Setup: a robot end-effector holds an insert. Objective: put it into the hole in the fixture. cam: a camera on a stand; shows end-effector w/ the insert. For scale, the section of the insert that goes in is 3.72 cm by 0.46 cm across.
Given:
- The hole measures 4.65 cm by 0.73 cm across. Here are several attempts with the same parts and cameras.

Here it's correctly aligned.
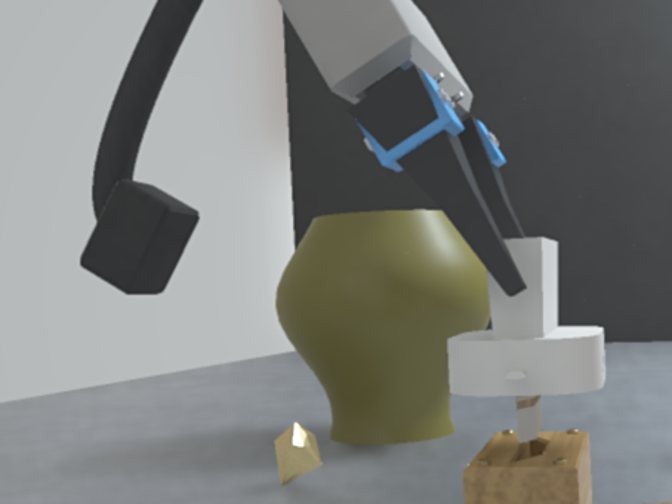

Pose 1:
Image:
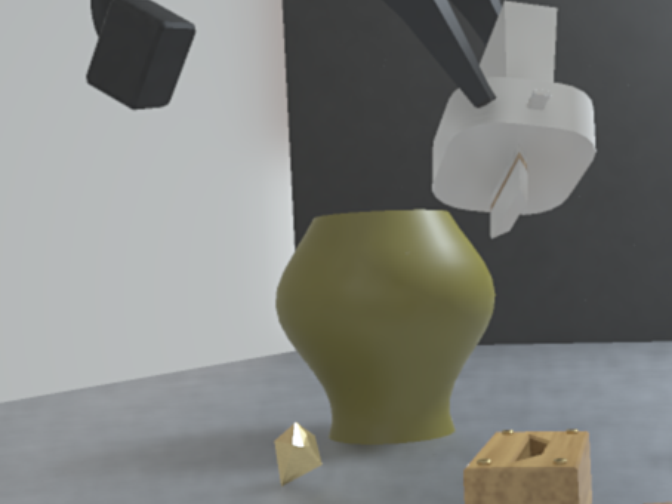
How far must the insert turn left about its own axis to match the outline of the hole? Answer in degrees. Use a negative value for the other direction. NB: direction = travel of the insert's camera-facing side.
23.1
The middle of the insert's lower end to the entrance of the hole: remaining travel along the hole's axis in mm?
75 mm

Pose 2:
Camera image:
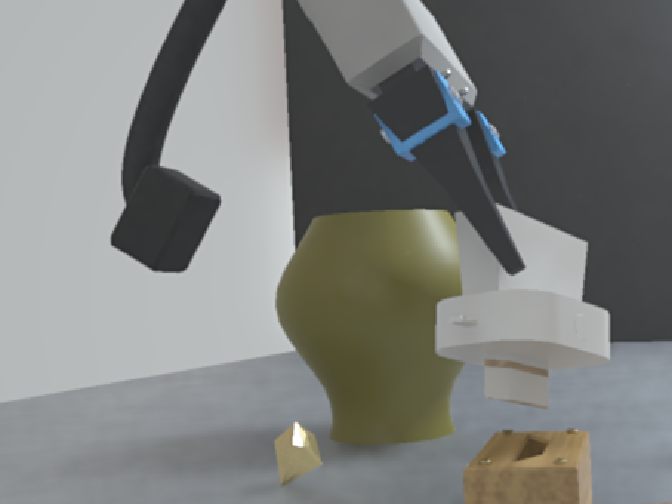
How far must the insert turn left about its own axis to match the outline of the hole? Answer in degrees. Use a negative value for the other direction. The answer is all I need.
-28.7
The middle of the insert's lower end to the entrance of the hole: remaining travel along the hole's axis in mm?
12 mm

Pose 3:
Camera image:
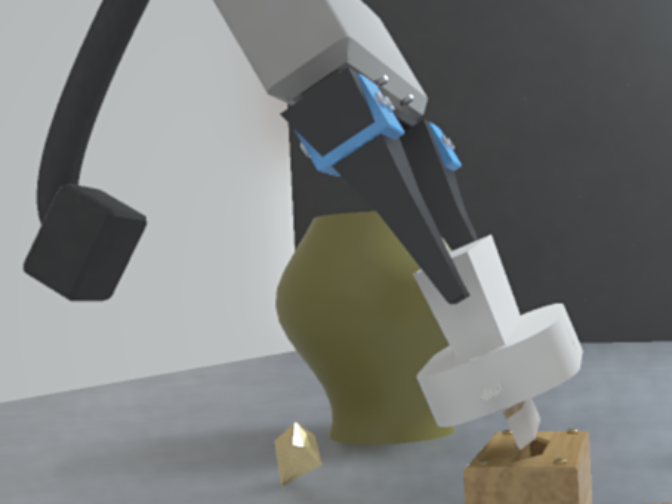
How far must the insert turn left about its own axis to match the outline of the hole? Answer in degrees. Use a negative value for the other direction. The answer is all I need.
0.0
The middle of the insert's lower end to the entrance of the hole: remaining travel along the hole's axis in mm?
6 mm

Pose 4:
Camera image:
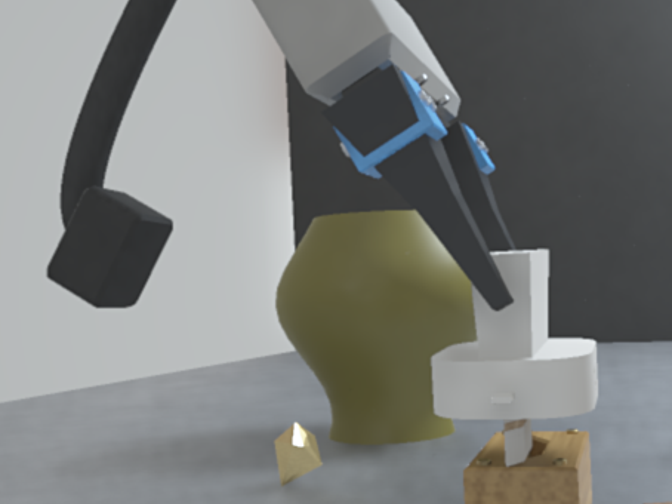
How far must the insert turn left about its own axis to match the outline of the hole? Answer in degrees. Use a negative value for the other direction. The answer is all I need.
0.0
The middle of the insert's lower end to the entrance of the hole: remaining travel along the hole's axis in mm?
1 mm

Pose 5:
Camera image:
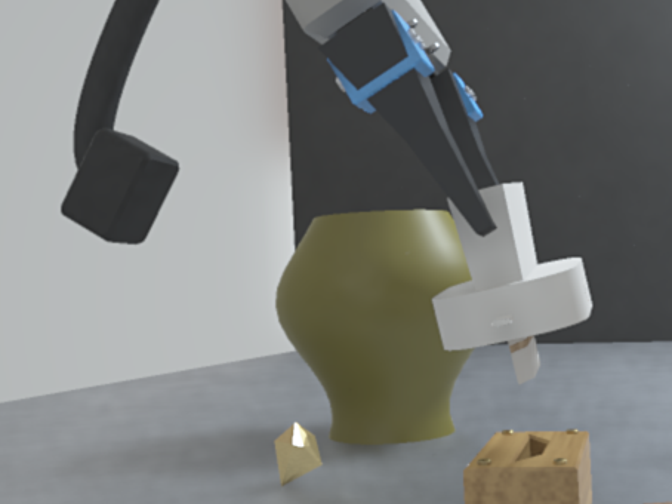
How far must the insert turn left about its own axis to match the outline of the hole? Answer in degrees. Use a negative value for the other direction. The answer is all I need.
0.0
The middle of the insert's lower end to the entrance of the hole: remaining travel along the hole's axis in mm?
23 mm

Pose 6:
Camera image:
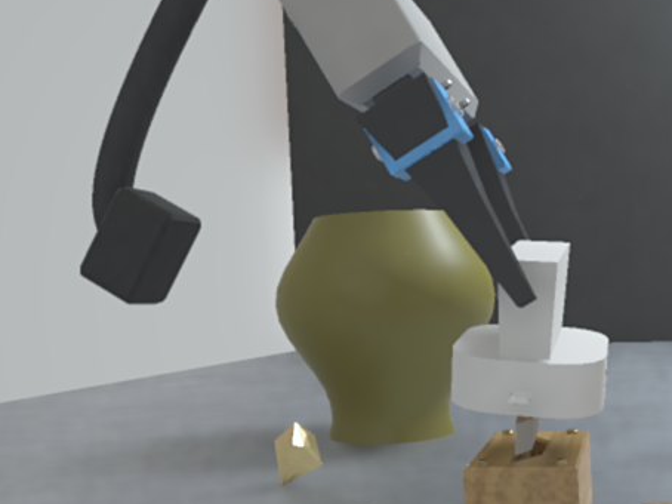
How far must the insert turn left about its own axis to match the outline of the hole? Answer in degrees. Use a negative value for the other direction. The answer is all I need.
0.4
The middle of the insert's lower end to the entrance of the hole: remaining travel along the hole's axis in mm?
2 mm

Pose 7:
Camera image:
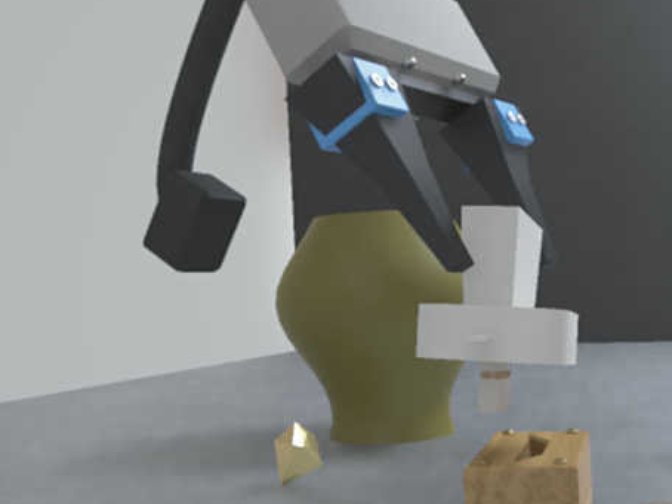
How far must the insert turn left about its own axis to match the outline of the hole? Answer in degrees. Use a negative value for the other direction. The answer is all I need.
-1.5
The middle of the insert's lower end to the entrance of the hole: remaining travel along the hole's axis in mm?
13 mm
